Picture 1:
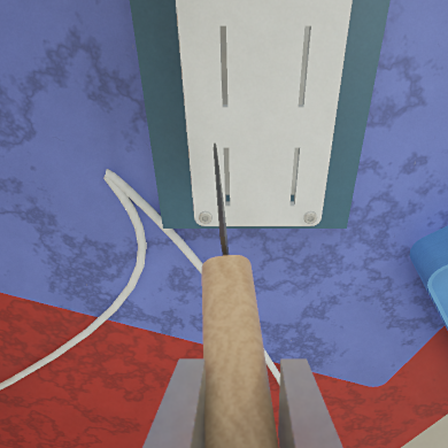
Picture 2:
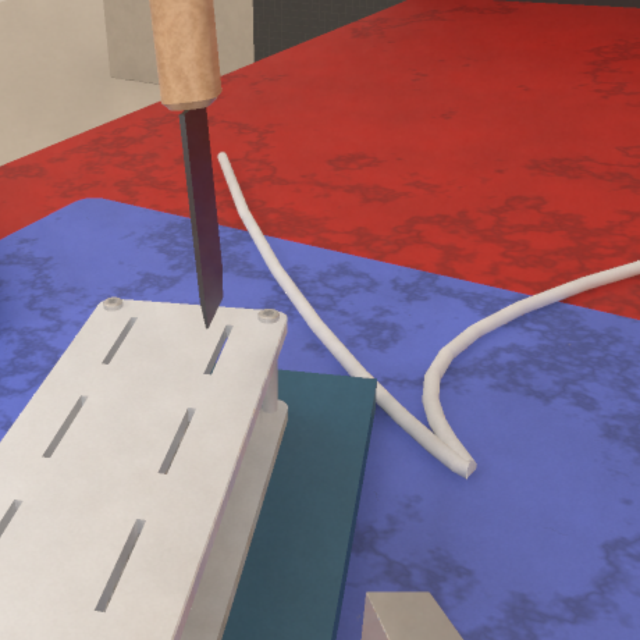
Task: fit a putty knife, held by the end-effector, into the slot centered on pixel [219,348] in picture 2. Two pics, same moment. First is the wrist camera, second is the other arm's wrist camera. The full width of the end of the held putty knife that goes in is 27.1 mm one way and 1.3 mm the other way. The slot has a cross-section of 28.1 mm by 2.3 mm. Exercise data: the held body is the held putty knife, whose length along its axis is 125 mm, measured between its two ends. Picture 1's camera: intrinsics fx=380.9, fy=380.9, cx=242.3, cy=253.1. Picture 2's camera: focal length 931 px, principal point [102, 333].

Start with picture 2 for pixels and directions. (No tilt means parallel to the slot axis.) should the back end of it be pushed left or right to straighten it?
right
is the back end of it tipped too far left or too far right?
left
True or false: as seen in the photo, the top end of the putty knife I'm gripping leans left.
True
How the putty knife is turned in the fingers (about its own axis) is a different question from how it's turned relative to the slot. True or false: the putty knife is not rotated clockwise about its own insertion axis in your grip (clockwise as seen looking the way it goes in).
True
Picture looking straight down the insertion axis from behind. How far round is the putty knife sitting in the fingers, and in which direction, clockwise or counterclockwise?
4° counterclockwise
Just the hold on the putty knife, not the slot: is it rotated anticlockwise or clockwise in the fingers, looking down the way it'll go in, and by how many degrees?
Anticlockwise, 4°
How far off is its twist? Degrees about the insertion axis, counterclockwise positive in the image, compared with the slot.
+4
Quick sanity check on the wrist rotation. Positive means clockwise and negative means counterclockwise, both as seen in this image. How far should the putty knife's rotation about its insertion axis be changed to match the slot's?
4°
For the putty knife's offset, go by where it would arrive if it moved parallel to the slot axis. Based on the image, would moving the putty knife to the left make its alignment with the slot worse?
Yes
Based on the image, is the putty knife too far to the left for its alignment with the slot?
Yes
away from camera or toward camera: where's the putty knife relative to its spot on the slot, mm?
toward camera, 12.5 mm
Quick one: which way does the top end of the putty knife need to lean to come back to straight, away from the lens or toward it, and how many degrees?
Toward the lens, 8°
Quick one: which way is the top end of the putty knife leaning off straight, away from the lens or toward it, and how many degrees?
Away from the lens, 8°
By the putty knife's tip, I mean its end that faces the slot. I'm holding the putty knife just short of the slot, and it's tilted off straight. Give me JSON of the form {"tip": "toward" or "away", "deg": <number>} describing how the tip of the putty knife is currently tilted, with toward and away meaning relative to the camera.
{"tip": "toward", "deg": 8}
